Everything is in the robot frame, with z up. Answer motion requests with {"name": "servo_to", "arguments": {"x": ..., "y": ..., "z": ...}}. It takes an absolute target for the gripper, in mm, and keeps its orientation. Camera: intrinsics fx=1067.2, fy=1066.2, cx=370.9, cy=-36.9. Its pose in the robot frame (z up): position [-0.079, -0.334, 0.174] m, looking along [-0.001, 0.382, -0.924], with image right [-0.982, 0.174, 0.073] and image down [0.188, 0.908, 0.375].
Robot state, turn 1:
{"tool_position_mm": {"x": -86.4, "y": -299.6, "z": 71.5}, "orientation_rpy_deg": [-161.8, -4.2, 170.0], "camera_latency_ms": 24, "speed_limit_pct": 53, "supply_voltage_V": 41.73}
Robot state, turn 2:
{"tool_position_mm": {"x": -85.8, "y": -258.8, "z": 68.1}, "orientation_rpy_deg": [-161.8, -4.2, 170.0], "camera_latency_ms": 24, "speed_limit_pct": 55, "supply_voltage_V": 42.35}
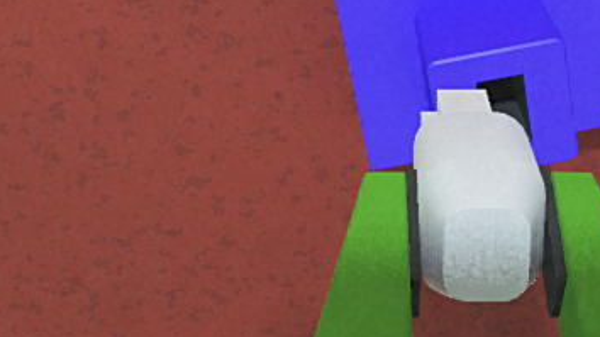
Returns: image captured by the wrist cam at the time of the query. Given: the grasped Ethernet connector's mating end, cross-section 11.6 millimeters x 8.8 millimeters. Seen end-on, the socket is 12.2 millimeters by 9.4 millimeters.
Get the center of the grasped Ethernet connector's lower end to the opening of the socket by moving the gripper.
{"name": "servo_to", "arguments": {"x": -93.4, "y": -253.5, "z": 57.8}}

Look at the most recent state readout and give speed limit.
55%
